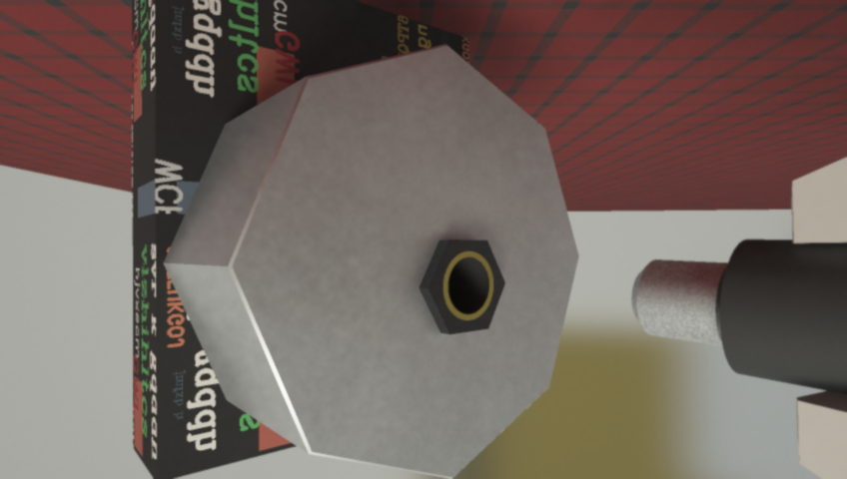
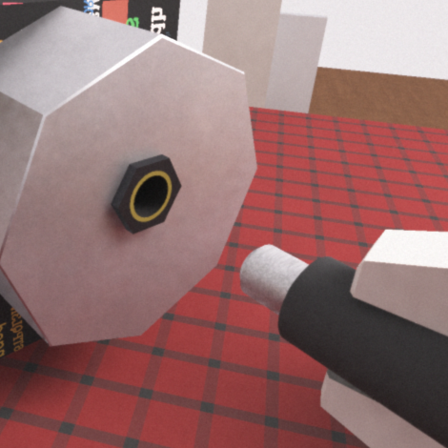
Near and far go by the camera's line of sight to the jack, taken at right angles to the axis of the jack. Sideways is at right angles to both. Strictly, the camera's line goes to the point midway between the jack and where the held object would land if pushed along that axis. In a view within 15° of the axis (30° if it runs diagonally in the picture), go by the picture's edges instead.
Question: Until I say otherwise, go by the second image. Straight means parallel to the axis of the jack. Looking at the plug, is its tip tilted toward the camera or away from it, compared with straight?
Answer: away

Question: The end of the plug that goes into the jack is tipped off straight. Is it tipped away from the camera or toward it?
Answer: away

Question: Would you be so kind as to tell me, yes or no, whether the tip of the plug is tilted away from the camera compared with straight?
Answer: Yes

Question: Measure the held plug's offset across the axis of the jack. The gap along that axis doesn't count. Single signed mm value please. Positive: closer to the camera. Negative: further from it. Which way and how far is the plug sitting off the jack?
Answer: 3

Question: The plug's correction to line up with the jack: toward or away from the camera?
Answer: Away

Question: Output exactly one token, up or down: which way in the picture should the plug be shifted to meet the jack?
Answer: up
